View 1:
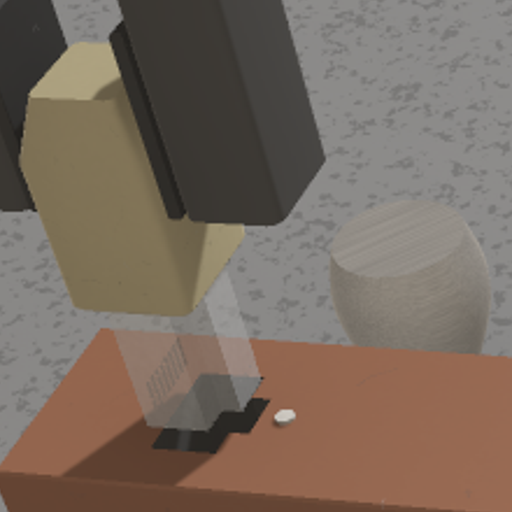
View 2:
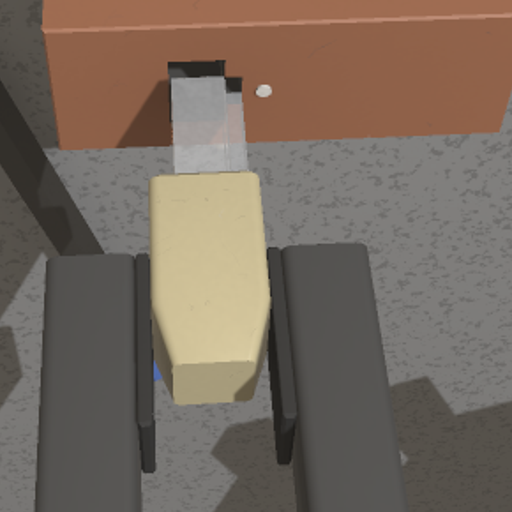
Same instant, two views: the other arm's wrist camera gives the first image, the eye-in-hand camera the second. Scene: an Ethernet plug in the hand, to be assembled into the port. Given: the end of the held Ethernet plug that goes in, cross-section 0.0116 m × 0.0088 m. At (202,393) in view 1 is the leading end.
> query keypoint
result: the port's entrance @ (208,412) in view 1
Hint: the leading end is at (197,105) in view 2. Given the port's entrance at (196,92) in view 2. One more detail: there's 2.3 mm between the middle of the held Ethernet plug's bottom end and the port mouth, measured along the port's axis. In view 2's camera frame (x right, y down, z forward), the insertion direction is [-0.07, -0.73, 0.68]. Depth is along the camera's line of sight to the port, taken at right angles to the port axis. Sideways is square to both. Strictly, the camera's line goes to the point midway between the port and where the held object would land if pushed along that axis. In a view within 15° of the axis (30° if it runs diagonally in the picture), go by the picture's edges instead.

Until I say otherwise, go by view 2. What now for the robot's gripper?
It's lined up and straight, so guide it straight in.
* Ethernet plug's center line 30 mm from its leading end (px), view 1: (116,142)
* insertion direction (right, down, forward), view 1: [0.10, 0.75, 0.65]
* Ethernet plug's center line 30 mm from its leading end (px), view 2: (210,318)
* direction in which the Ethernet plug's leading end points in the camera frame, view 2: [-0.07, -0.74, 0.67]
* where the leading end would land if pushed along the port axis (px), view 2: (196,91)
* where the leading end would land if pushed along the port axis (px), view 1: (208,411)

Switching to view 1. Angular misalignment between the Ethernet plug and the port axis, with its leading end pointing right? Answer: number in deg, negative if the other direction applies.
0
